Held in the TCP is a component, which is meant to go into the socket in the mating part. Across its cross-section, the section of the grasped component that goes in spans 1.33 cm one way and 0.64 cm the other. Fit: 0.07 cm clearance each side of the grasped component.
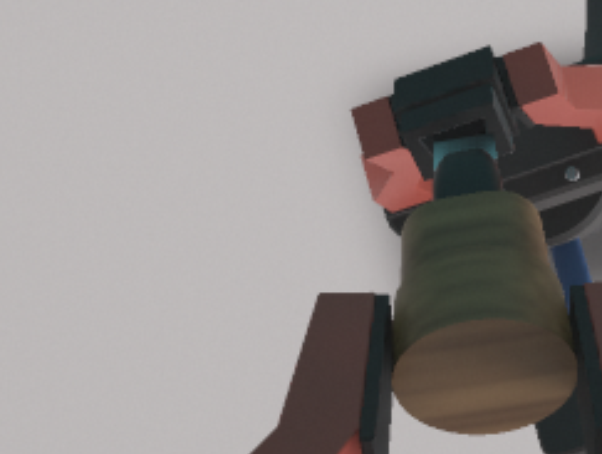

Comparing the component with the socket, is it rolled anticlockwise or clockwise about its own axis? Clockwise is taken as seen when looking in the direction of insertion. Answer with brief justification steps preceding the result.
Across its tip, its midline runs from (438, 153) to (493, 143)
Matched to the socket, that would run from (439, 157) to (491, 139)
So it's rolled about 11° clockwise
Answer: Clockwise
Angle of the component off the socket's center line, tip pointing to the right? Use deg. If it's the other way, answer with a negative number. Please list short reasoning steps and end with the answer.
Tip at (465, 148)
50 mm back along its center line: (479, 311)
If it were straight, that would be at (478, 309)
The difference has a component of 0.9 px to the right
At about 5.88 px/mm, that's 0.9 / 5.88 = 0.2 mm
Its tail end leans asin(0.2 / 50) = 0° that way
Answer: 0
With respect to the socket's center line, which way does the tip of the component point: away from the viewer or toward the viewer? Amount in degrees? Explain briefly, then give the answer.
Tip at (465, 148)
50 mm back along its center line: (479, 311)
If it were straight, that would be at (478, 309)
The difference has a component of 2.3 px away from the viewer
At about 4.14 px/mm, that's 2.3 / 4.14 = 0.6 mm
Its tail end leans asin(0.6 / 50) = 1° that way, so its tip points toward the viewer
Answer: Toward, 1°
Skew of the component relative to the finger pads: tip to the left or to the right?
Left
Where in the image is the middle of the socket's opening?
(458, 142)
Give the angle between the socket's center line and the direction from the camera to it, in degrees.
33°
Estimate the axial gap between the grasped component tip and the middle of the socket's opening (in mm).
3.3 mm
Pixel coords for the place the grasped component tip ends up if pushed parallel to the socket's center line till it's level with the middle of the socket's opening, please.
(465, 140)
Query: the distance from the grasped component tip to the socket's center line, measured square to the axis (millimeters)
1.7 mm
